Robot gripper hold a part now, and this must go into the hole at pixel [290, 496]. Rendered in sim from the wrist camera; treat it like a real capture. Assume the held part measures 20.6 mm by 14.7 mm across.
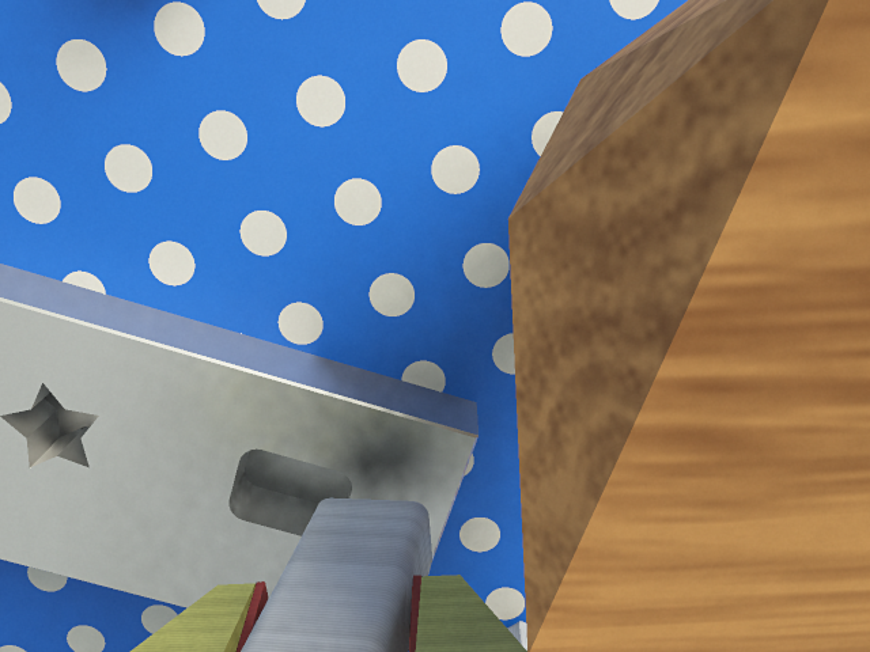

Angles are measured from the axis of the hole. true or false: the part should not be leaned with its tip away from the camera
false

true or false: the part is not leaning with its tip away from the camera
true

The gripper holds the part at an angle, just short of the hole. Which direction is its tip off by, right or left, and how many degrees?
Right, 8 degrees

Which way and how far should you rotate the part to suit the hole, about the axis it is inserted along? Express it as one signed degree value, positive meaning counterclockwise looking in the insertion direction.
-21°

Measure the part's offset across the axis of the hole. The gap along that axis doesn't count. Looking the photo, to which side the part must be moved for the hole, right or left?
Left
